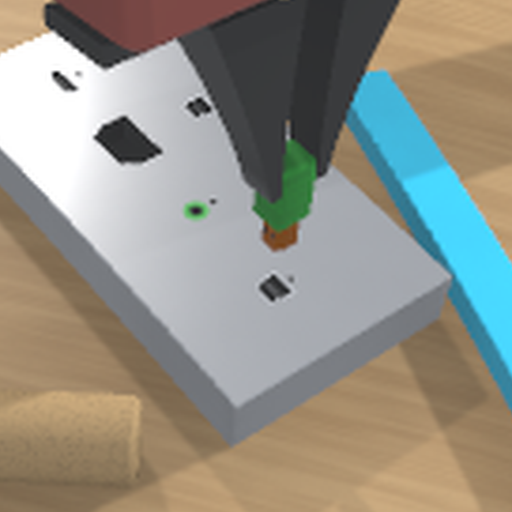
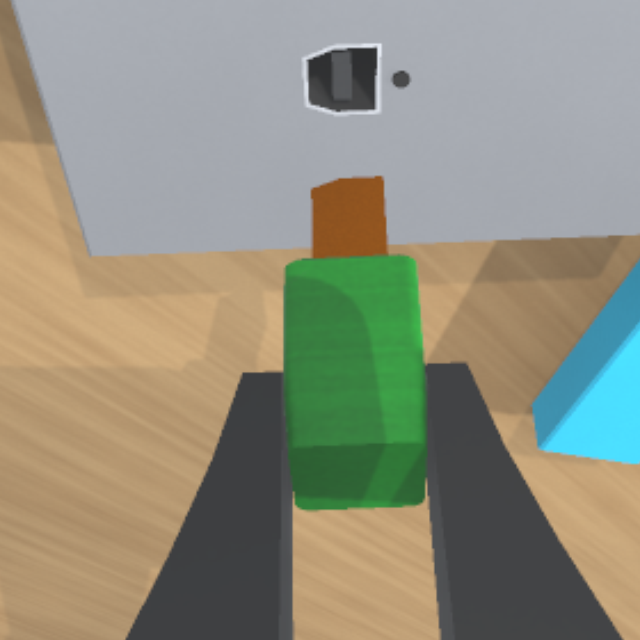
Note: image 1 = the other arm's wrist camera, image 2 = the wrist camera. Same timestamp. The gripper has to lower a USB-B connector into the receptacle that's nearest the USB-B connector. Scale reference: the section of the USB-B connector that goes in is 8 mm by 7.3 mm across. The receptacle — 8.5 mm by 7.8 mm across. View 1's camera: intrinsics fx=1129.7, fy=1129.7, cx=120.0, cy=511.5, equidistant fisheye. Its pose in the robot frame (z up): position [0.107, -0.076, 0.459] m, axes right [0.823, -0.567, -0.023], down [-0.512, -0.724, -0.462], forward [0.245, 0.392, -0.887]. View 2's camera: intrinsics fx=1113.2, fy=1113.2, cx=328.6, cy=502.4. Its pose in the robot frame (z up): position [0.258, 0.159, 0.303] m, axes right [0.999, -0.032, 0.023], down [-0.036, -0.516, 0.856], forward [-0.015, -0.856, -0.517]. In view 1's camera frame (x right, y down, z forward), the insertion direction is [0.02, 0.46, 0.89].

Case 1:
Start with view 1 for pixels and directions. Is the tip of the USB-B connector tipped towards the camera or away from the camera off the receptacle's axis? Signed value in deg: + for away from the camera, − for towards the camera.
0

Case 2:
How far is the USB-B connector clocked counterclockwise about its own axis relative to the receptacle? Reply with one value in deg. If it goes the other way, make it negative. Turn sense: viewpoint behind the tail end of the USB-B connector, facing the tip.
1

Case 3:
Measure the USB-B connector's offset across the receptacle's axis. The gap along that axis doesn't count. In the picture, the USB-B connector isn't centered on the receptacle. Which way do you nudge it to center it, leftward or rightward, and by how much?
Rightward, 0.8 mm

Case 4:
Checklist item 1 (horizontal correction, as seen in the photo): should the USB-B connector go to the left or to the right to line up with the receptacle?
Right

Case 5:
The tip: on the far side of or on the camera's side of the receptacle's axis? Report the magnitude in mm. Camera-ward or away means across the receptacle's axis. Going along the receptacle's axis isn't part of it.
Far side, 0.8 mm

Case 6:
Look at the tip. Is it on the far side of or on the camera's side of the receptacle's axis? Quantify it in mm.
Far side, 0.8 mm

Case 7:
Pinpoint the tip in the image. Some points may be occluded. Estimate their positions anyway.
(277, 240)

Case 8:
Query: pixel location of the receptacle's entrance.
(273, 288)

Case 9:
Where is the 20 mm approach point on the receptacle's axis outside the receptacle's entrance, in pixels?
(279, 245)

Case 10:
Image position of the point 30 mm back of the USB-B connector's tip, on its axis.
(287, 167)

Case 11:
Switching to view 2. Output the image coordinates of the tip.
(348, 205)

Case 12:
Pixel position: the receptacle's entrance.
(342, 80)

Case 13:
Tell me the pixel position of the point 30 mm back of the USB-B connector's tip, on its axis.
(357, 447)

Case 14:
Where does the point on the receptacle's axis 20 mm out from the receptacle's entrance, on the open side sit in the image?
(347, 206)

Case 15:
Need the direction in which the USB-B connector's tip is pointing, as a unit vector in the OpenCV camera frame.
[-0.02, -0.86, 0.51]

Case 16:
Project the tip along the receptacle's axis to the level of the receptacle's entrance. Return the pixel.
(342, 72)

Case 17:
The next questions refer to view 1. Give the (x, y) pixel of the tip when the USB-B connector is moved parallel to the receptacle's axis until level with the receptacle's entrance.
(271, 286)
